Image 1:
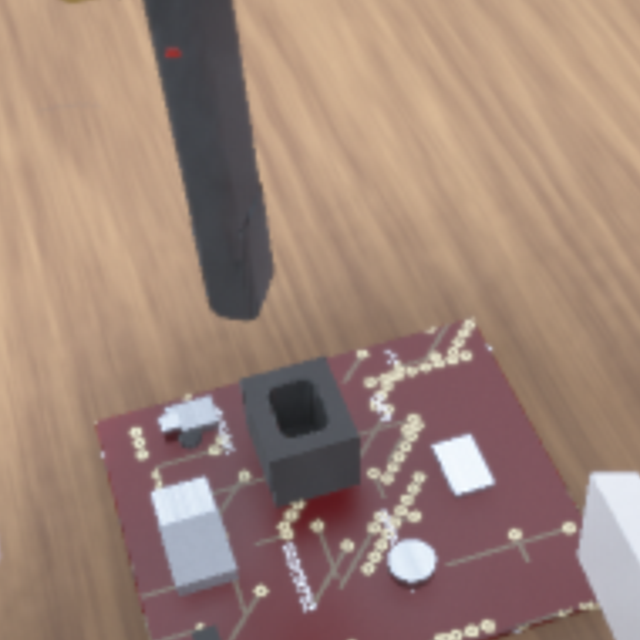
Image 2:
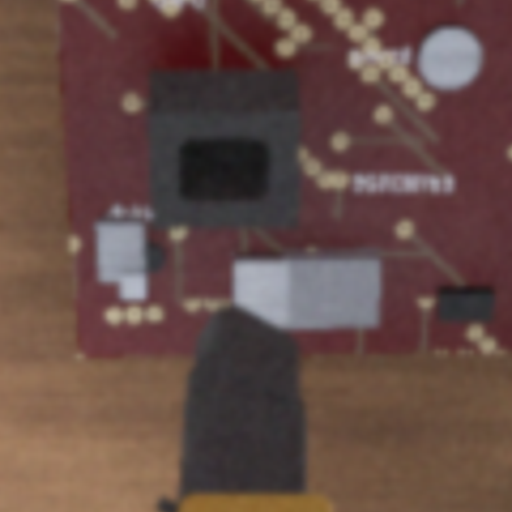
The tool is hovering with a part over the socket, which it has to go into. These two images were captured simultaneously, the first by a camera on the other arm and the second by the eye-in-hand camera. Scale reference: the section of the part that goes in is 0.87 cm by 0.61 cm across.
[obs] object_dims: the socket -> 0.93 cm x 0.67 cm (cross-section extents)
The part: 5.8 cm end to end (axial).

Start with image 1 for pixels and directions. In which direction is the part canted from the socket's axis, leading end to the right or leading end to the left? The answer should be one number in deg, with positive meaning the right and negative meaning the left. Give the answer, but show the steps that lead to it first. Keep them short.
Leading end at x=243, y=297
30 mm back along its center line: x=197, y=46
If it were straight, that would be at x=206, y=51
The difference has a component of 8.1 px to the left
At about 11.26 px/mm, that's 8.1 / 11.26 = 0.7 mm
Its rear end leans asin(0.7 / 30) = 1° that way, so its leading end points to the right
Final answer: 1
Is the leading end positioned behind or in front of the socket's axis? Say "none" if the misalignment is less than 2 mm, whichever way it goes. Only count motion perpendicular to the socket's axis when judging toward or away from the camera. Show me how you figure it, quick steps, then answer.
Image 1: leading end at x=243, y=297, socket at x=297, y=406
Image 2: leading end at x=247, y=337, socket at x=225, y=171
Let g be the gap along the axis, d the offset away from image 1's camera, and s the offset to the right in image 1
s ≈ -4.9 mm
In image 1 it looks 12.8 mm out along the axis: 0.64 g + 0.77 d + 0.02 s = 12.8
In image 2 it looks 1.8 mm across the axis (right is positive): -0.98 d + 0.2 s = 1.8
Solving: g = 23.6 mm, d = -2.8 mm
Final answer: In front
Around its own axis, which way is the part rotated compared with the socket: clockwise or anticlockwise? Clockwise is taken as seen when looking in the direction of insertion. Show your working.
Across its leading end, its midline runs from x=223, y=295 to x=264, y=300
Matched to the socket, that would run from x=222, y=303 to x=264, y=292
So it's rolled about 31° clockwise
Final answer: Clockwise
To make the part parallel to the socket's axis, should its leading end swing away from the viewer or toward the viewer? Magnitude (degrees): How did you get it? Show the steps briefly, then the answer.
If it were straight, the part would be seen about 46° from end-on
It's seen about 47° from end-on
Its rear end leans 47 - 46 = 1° away from the viewer, so its leading end points toward the viewer
Final answer: Away, 1 degree
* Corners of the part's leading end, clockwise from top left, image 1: x=231, y=274, x=272, y=278, x=256, y=322, x=214, y=317
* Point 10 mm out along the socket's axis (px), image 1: x=292, y=356
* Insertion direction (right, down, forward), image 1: [0.06, 0.53, 0.85]
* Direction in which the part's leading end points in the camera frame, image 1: [0.09, 0.55, 0.83]
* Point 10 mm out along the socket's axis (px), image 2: x=225, y=216
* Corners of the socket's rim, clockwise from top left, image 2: x=177, y=140, x=271, y=139, x=271, y=202, x=179, y=203
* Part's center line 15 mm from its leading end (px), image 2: x=245, y=428
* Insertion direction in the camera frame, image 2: [-0.02, -0.61, 0.79]
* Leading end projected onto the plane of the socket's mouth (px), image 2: x=243, y=220
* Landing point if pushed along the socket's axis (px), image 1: x=263, y=427
